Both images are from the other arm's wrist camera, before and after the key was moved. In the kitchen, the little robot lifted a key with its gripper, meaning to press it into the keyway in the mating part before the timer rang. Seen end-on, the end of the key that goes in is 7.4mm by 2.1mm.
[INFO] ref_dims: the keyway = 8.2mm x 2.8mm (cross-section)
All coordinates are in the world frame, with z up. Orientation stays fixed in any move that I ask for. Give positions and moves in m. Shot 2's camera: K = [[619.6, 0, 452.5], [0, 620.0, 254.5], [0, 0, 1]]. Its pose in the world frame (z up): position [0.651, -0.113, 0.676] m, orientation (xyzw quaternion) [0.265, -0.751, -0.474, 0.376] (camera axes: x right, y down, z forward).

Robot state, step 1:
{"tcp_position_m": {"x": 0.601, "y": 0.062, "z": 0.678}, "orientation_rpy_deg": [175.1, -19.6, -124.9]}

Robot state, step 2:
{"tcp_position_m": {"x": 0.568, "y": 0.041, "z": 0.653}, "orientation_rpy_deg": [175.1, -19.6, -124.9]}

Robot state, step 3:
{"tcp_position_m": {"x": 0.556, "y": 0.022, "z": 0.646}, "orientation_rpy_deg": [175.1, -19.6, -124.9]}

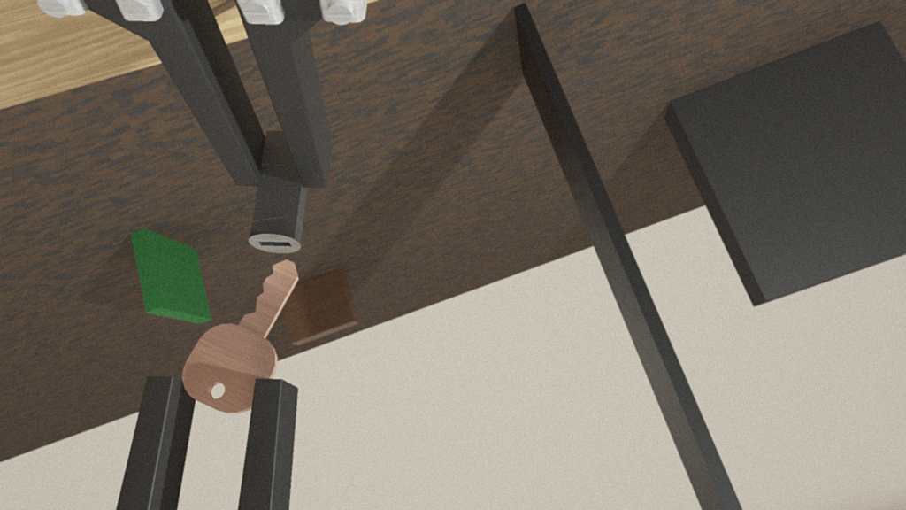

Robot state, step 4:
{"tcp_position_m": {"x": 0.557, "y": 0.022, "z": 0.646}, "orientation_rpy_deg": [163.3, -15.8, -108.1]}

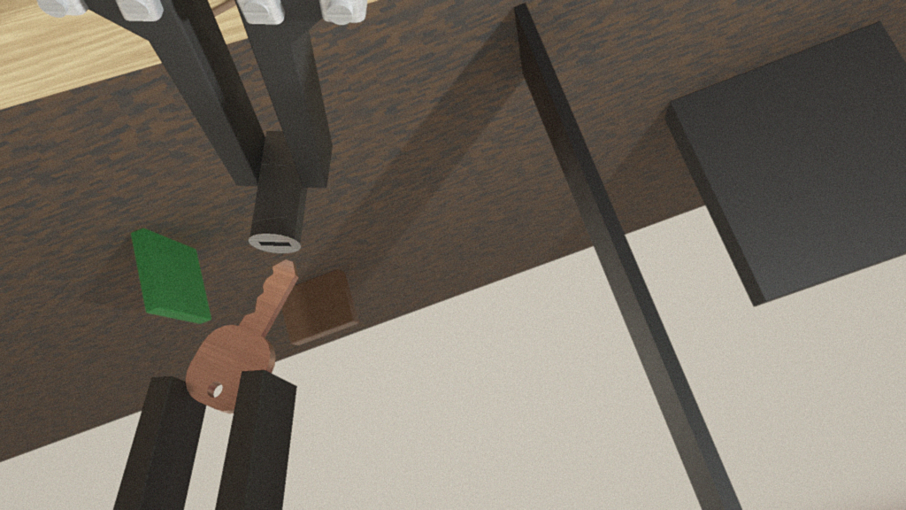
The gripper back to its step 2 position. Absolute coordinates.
{"x": 0.568, "y": 0.041, "z": 0.653}
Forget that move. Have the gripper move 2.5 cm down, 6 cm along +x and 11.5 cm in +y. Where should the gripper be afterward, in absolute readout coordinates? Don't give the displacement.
{"x": 0.617, "y": 0.137, "z": 0.621}
